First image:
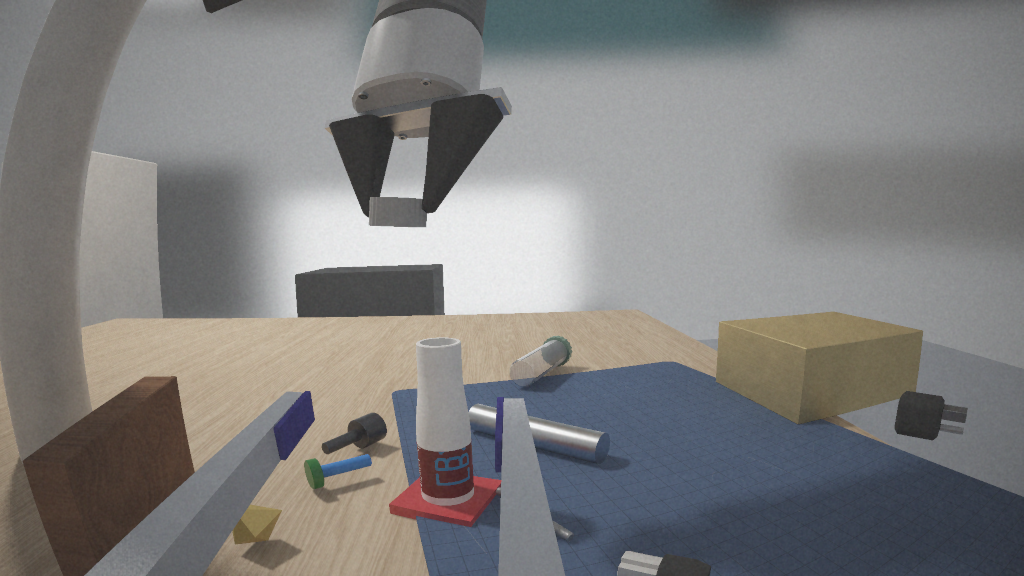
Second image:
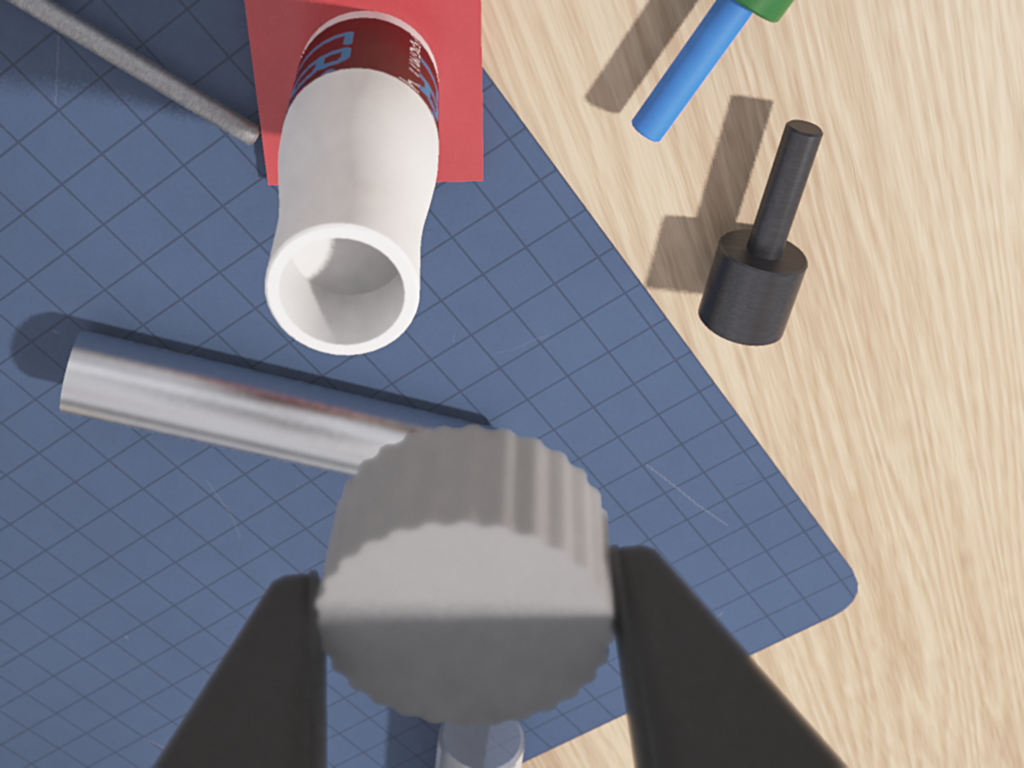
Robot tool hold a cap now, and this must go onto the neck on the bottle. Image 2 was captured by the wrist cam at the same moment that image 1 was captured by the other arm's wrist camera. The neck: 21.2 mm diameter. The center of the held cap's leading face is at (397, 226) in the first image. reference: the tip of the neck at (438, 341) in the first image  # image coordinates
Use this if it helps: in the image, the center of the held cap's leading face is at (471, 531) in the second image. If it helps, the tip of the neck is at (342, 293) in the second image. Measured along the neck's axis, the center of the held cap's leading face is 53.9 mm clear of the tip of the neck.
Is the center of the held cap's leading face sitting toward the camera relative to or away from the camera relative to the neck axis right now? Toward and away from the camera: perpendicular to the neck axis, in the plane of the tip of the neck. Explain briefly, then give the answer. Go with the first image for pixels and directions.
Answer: The first image: leading end at (397, 226), neck at (438, 341)
The second image: leading end at (471, 531), neck at (342, 293)
Let g be the gap along the axis, d the offset away from the first image's camera, and s the offset to the right in the first image
s ≈ -16.8 mm
In the first image it looks 53.4 mm out along the axis: 0.98 g + 0.21 d + 0.01 s = 53.4
In the second image it looks 15.4 mm across the axis (right is positive): 0.65 d - 0.76 s = 15.4
Solving: g = 53.8 mm, d = 4.0 mm
=> Away
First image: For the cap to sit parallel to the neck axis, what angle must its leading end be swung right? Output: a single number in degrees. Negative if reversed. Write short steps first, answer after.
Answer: Leading end at (397, 226)
10 mm back along its center line: (398, 204)
If it were straight, that would be at (397, 204)
The difference has a component of 1.5 px right
At about 2.16 px/mm, that's 1.5 / 2.16 = 0.7 mm
Its tail end leans asin(0.7 / 10) = 4° that way, so its leading end points left
=> 4
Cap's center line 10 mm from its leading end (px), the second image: (466, 607)
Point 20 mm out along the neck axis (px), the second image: (331, 377)
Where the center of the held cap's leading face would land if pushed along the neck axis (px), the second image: (461, 259)
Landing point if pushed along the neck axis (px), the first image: (402, 341)
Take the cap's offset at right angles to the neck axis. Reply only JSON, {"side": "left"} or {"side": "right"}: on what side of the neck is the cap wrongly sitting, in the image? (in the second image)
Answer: {"side": "right"}
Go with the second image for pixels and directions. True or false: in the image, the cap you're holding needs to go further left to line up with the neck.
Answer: True
